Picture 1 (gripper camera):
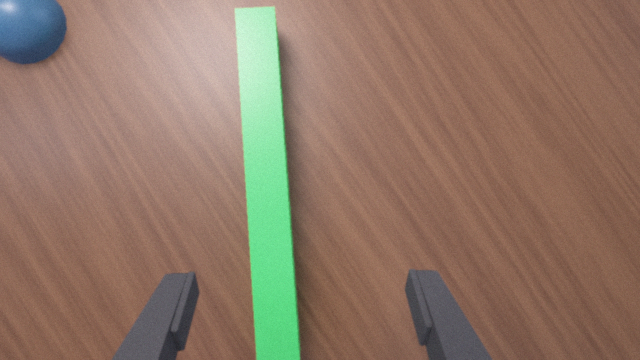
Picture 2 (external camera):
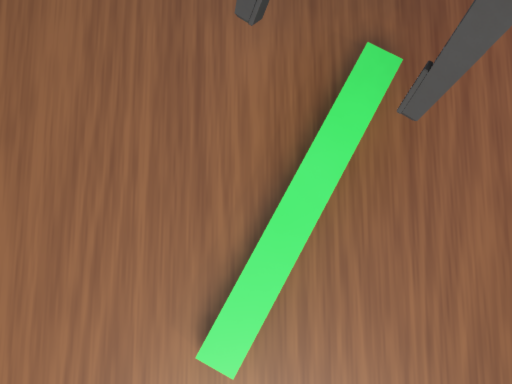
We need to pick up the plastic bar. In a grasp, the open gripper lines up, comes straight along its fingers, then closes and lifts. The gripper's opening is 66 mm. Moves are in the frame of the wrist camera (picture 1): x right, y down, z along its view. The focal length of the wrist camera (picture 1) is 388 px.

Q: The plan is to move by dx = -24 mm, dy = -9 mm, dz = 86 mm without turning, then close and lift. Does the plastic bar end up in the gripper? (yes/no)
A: yes

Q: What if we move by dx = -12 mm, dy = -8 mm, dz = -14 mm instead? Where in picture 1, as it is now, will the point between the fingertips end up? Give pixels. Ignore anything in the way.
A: (257, 265)
